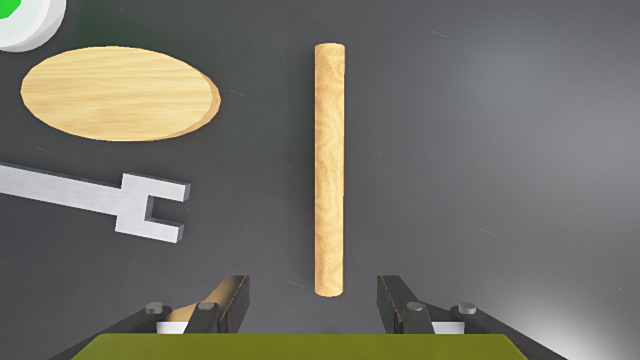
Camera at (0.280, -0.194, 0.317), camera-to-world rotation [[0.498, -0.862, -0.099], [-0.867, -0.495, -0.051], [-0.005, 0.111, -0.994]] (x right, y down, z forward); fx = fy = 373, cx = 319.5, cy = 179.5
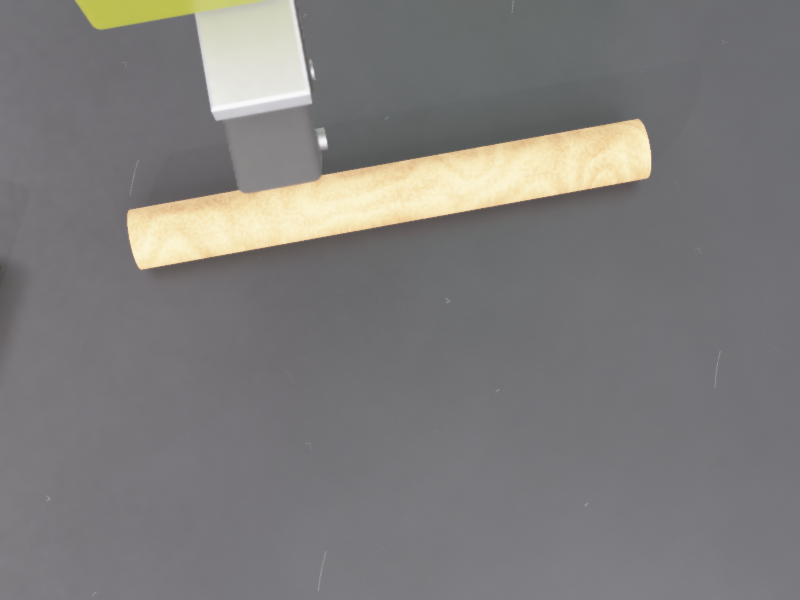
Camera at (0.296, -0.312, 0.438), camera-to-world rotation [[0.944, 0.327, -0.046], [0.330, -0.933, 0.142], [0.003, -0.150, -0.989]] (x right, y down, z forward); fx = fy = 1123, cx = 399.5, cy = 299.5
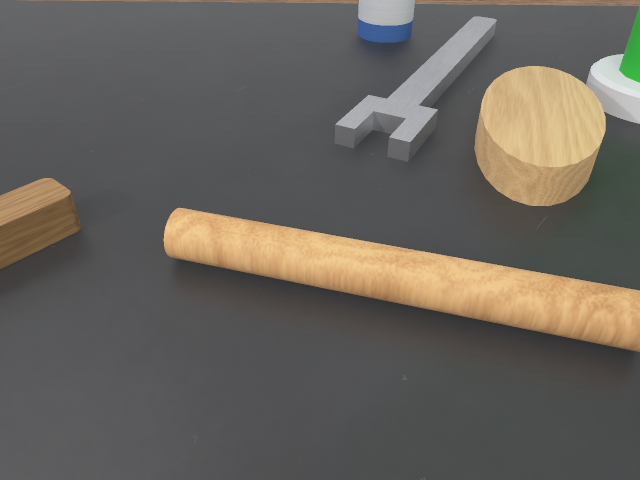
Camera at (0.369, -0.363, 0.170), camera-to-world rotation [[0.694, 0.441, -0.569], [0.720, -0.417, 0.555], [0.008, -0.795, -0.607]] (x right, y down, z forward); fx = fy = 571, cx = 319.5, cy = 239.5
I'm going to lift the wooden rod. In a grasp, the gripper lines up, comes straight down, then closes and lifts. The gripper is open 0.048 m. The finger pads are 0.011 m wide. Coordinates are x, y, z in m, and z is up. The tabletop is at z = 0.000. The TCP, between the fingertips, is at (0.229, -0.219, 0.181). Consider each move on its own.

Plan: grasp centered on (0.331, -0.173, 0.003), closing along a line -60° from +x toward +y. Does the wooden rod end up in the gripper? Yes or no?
Yes

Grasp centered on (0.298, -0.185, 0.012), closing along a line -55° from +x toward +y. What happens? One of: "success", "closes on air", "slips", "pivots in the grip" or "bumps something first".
success

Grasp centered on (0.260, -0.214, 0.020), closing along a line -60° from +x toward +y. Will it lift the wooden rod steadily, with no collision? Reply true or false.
false

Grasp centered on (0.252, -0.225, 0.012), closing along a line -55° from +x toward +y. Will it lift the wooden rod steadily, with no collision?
Yes

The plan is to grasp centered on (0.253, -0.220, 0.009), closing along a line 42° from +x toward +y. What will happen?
A finger hits the wooden rod on the way in.

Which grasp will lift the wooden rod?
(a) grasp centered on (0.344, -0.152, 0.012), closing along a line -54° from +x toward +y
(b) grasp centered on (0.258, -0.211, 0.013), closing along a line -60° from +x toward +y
(b)

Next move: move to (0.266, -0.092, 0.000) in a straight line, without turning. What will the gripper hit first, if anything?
The oval wooden block

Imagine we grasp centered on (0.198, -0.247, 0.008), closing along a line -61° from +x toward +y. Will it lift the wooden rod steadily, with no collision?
Yes

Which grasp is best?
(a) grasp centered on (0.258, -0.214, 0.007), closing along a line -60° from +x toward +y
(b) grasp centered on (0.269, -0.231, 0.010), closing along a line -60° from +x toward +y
(a)
